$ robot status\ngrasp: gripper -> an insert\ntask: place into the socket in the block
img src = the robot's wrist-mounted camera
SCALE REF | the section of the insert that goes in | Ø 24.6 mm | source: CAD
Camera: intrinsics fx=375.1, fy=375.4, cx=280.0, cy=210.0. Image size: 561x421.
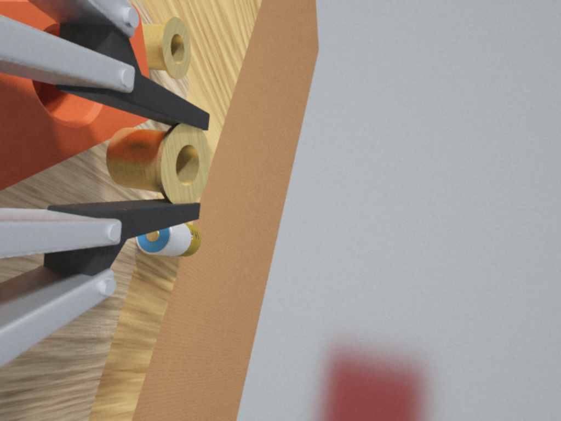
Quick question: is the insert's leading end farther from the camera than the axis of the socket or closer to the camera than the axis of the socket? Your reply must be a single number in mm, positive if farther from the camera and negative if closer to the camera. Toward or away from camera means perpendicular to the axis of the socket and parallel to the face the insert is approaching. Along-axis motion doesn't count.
+24.9
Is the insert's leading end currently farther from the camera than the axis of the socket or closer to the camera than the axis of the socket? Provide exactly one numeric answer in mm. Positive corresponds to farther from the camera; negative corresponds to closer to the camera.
+24.9
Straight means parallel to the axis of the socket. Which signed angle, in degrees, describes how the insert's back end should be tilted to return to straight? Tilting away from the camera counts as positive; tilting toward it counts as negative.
+7°
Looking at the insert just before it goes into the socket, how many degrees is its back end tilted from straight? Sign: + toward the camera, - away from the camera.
+7°
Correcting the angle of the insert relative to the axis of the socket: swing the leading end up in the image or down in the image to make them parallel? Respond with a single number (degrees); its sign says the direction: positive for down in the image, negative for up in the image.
-1
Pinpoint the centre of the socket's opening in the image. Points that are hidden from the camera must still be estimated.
[73, 77]
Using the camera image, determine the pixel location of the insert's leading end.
[128, 157]
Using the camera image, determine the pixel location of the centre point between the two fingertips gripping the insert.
[187, 165]
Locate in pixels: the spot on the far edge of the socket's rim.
[102, 84]
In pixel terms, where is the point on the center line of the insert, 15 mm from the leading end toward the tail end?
[159, 161]
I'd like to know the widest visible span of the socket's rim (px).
94
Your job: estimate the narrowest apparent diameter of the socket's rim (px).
64
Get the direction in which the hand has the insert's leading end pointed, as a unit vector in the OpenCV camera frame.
[-0.94, -0.15, 0.32]
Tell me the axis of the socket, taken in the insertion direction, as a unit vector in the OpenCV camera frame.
[-0.97, -0.14, 0.21]
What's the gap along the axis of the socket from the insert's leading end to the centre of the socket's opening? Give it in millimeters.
5.0 mm
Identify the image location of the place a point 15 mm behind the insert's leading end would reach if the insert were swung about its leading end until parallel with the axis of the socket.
[161, 161]
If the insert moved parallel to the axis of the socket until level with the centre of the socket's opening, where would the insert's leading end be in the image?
[118, 156]
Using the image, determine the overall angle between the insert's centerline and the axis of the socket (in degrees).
7
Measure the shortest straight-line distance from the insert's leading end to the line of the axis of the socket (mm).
36.9
